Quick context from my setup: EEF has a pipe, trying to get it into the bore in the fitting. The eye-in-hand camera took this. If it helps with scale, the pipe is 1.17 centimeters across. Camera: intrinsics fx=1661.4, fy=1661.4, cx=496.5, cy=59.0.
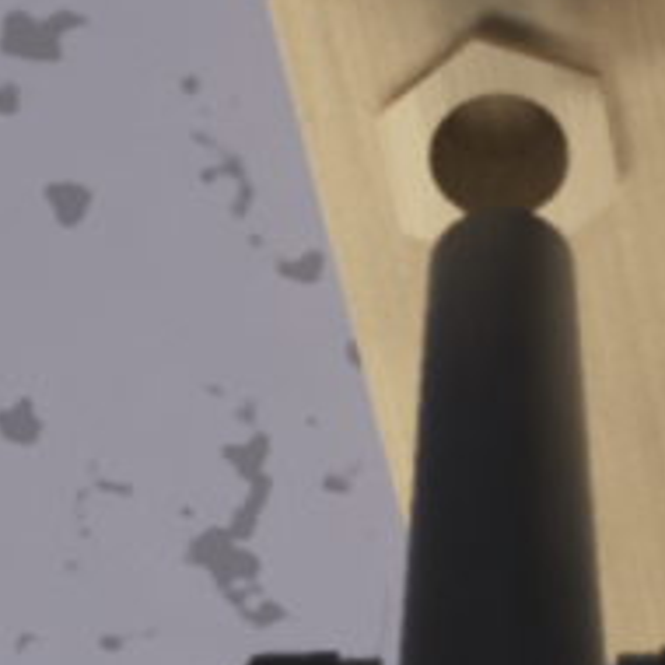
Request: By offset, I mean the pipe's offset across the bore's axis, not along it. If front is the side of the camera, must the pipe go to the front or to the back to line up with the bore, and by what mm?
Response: To the front, 3 mm.
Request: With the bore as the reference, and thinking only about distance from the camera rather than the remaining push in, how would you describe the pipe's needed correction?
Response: Closer to the camera
